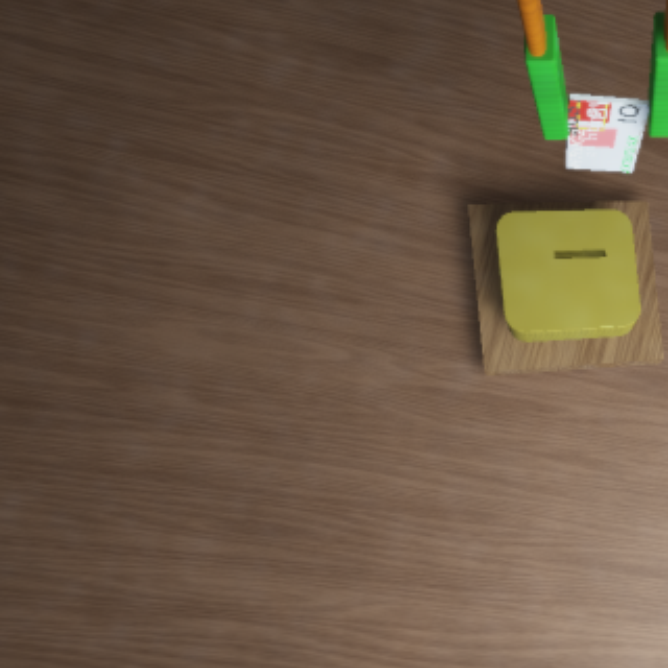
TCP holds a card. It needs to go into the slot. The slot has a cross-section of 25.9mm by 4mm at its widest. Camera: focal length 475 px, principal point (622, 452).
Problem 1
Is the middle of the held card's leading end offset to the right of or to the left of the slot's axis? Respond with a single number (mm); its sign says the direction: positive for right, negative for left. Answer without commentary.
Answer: 2.7

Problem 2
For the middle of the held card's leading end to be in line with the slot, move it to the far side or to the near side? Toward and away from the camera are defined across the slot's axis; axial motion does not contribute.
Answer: near side

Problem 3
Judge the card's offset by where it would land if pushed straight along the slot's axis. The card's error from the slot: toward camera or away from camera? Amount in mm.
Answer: Away from camera, 2.6 mm.

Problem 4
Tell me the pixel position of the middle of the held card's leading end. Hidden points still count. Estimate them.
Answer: (599, 167)

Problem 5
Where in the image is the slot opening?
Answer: (580, 254)

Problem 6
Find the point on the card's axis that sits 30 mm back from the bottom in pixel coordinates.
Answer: (609, 105)

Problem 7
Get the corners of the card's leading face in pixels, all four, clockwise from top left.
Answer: (566, 162), (632, 167), (632, 172), (566, 168)

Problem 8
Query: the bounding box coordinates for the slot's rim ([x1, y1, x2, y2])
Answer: [553, 249, 606, 258]

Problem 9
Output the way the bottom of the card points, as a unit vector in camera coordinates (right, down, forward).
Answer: [-0.15, 0.03, 0.99]

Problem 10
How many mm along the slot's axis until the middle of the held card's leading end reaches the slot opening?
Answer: 66.0 mm

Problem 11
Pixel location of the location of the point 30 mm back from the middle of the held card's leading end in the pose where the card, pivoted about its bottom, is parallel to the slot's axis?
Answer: (609, 105)

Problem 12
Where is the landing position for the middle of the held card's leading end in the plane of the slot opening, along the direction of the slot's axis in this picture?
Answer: (586, 250)
